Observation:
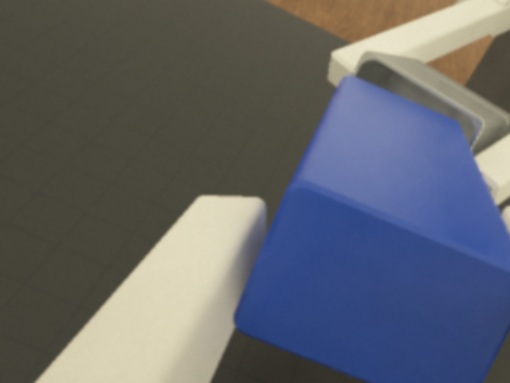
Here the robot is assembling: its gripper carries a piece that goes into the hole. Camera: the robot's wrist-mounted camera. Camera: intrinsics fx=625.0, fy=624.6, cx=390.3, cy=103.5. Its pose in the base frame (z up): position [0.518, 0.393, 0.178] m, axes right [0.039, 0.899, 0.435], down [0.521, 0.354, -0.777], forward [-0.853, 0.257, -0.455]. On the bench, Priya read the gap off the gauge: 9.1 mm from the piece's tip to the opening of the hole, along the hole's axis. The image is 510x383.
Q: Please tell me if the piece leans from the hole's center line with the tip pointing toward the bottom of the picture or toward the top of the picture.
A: up

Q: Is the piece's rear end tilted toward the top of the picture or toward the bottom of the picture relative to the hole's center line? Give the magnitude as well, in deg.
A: down, 14°

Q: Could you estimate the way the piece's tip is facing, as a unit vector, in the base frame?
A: [-0.94, 0.18, -0.29]

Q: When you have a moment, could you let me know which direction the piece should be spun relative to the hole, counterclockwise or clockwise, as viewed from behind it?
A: Clockwise

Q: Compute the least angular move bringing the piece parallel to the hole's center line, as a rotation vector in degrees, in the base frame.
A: [8, 0, -25]

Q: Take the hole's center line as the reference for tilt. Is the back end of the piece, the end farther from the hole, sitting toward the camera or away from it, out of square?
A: Toward the camera

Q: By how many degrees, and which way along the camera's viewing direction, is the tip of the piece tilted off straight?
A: 22° away from the camera

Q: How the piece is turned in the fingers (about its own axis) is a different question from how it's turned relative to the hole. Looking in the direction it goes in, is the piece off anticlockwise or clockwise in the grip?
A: clockwise

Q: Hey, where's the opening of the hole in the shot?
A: (397, 130)

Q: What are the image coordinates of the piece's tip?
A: (386, 136)

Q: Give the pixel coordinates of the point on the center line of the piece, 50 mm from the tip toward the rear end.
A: (384, 193)

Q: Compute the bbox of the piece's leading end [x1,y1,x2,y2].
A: [314, 75, 459, 195]

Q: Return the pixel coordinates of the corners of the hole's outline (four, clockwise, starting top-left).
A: (366, 53), (480, 123), (430, 210), (323, 136)

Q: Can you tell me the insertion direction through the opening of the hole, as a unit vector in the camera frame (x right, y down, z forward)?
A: [0.40, 0.00, 0.92]

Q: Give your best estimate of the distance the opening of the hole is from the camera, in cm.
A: 19.4 cm

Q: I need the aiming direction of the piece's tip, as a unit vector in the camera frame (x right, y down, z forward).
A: [0.00, -0.20, 0.98]

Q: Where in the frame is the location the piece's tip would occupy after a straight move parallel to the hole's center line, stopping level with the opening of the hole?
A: (398, 135)

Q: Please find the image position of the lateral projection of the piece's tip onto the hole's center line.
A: (385, 131)
